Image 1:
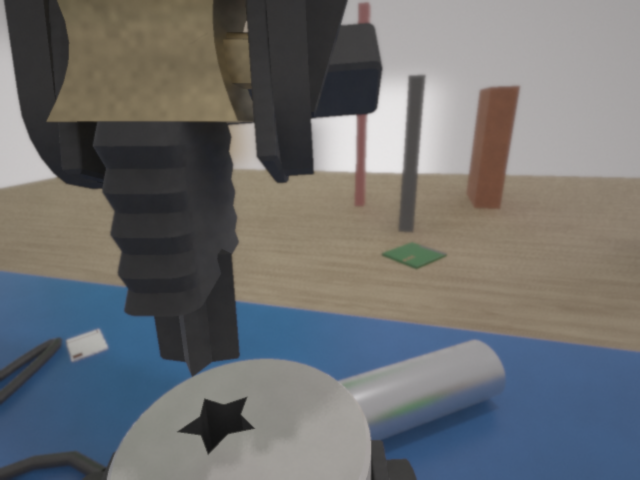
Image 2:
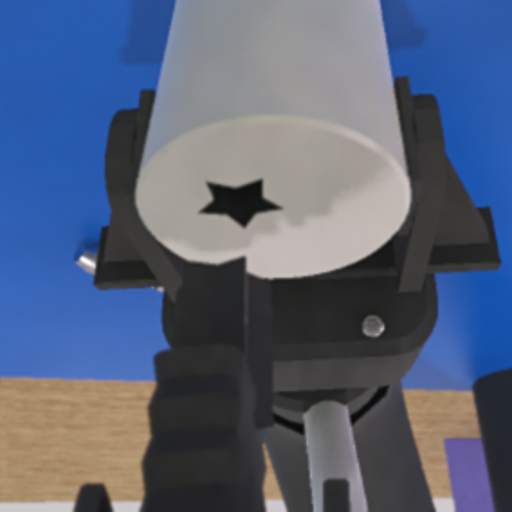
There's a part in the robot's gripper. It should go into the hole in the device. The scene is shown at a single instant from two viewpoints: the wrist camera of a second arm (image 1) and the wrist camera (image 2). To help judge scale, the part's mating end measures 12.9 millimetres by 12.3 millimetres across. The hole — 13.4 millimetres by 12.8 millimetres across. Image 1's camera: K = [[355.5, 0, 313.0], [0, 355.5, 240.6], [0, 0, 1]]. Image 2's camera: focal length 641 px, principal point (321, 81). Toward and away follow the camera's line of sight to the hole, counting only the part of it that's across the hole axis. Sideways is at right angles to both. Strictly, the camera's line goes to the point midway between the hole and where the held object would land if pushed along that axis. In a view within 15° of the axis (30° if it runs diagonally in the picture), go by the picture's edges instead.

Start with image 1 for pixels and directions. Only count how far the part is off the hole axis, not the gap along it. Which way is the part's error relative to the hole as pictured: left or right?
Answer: Left
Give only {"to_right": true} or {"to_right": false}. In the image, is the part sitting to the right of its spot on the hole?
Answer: {"to_right": false}
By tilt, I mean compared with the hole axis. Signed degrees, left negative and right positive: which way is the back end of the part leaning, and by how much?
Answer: +2°
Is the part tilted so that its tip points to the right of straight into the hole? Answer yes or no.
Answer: no
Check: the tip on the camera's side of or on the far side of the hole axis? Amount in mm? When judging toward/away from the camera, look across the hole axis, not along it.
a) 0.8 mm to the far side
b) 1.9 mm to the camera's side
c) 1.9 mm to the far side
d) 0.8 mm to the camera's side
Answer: c
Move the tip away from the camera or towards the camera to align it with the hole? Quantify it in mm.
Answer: 1.9 mm towards
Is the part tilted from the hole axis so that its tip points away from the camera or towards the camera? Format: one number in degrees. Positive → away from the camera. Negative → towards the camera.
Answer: 2
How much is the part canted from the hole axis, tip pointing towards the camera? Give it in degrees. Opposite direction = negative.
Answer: -2
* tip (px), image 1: (204, 351)
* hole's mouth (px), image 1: (218, 420)
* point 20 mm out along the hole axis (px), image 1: (204, 318)
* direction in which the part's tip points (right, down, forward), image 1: [0.00, 0.95, 0.31]
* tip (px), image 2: (221, 277)
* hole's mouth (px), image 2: (239, 202)
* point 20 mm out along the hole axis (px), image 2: (229, 333)
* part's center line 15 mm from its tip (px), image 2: (216, 395)
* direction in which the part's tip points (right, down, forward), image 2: [-0.07, -0.71, 0.70]
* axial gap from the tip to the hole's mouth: 12.9 mm
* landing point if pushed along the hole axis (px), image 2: (228, 197)
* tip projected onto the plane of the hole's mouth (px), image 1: (213, 414)
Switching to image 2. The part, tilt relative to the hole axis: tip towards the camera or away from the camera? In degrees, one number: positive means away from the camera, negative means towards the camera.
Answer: -1
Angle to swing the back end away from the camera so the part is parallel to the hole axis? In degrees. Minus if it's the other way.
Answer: -1
